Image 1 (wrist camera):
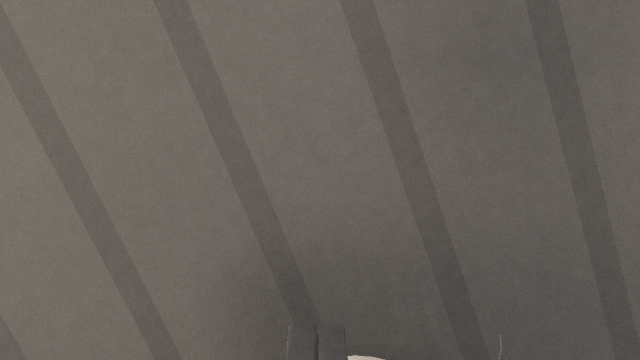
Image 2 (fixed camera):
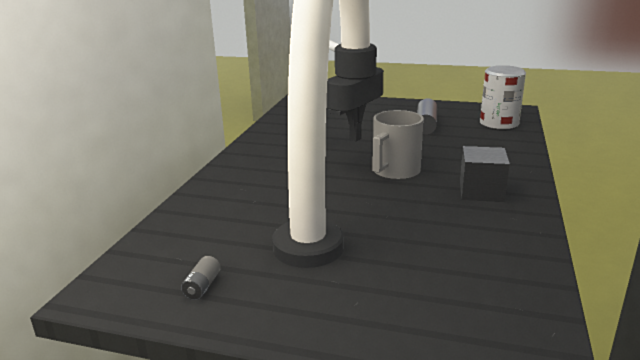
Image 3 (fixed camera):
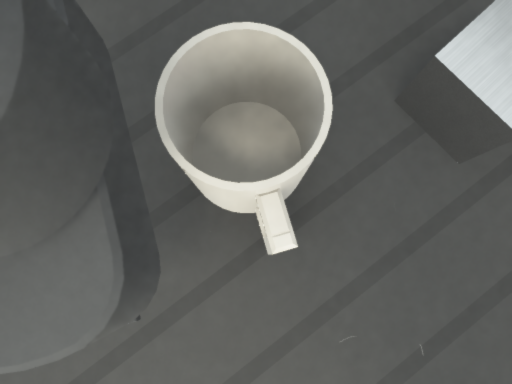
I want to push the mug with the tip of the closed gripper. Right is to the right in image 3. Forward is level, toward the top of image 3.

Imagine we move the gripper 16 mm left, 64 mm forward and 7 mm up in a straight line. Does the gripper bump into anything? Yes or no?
No
